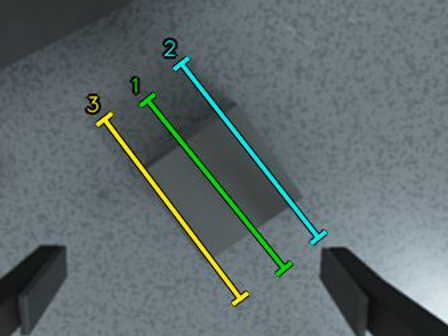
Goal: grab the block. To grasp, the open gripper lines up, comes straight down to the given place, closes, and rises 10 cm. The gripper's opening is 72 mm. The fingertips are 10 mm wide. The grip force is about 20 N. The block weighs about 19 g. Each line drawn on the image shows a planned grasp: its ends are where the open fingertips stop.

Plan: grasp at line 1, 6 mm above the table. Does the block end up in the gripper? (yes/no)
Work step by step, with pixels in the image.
Open fingertips: (147, 100) and (284, 268)
Way in: clear.
The fingers overlap it by 11 mm from their tips.
Width at the pads: 33 mm
Once gripped, the pads press on it head-on.
Weight: about 19 g
Center of mass: (219, 178), 2 mm horizontally from the middle of where it's gripped
The pads can hold that.
Answer: yes
